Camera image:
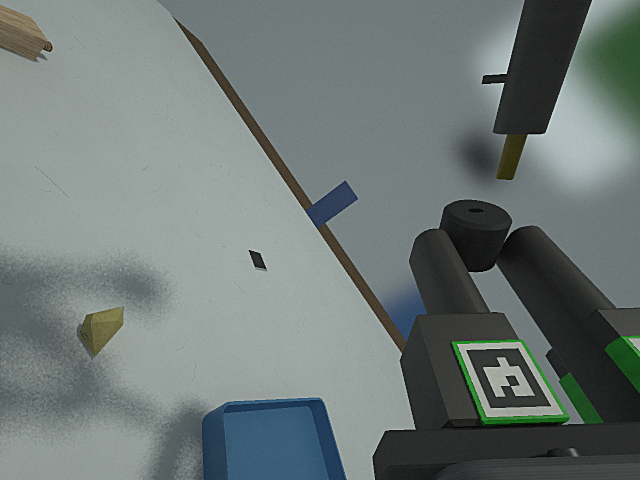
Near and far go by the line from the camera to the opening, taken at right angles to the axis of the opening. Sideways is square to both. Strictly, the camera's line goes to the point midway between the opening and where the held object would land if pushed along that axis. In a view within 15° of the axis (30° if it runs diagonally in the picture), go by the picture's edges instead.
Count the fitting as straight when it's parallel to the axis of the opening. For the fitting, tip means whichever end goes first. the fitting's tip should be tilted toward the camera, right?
yes
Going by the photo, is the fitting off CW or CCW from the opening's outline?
It's off 27° CW.
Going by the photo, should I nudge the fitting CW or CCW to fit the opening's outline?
Nudge it 27° CCW.
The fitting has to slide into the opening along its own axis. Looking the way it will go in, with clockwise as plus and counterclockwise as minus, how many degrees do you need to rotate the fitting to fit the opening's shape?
-27°
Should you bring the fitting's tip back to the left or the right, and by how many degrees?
The left, 3°
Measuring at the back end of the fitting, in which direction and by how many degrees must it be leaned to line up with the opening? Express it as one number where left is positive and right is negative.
-3°
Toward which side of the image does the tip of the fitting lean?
Right
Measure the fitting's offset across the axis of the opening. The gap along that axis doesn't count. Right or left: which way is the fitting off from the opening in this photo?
It's off to the right.
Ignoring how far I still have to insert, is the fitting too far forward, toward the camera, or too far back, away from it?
It's too far forward.
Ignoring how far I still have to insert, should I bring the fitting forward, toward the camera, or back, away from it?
I should bring it back.
